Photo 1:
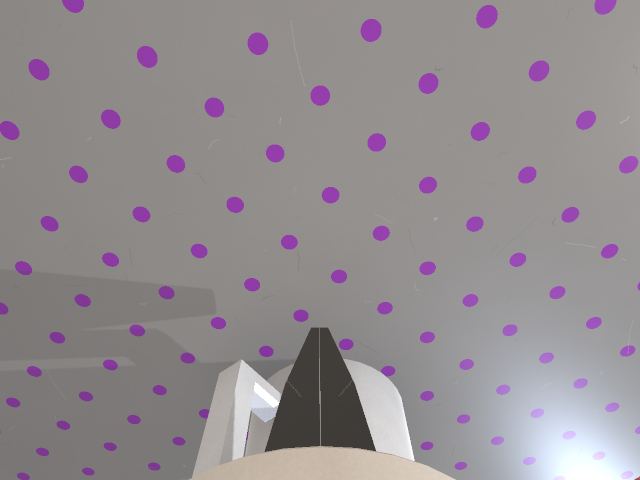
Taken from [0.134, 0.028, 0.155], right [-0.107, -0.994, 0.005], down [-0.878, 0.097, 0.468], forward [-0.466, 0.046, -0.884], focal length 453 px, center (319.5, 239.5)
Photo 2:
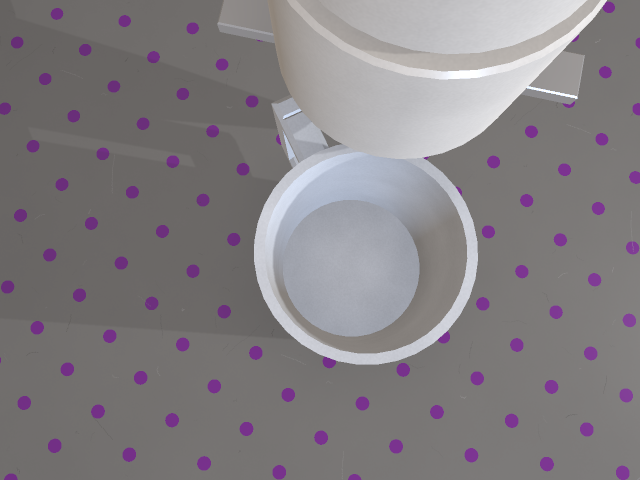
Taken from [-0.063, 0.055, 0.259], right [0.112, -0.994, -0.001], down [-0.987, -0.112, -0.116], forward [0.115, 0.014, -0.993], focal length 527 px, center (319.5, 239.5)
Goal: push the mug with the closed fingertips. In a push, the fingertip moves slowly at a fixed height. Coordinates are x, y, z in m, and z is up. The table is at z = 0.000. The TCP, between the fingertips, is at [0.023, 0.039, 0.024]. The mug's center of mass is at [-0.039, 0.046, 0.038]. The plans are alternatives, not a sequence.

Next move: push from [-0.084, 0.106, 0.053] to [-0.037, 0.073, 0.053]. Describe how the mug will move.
It slides, and turns clockwise by about 25° (seen from above).

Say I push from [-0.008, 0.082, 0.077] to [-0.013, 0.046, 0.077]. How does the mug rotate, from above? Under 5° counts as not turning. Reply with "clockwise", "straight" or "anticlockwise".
clockwise

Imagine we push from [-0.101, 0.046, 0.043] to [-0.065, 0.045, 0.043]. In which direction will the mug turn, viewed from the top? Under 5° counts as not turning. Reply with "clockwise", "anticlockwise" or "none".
none

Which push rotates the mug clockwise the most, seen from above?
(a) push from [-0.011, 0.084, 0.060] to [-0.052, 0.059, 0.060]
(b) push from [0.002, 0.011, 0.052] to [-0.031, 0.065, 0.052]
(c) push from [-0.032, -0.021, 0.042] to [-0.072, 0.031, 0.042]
(c)
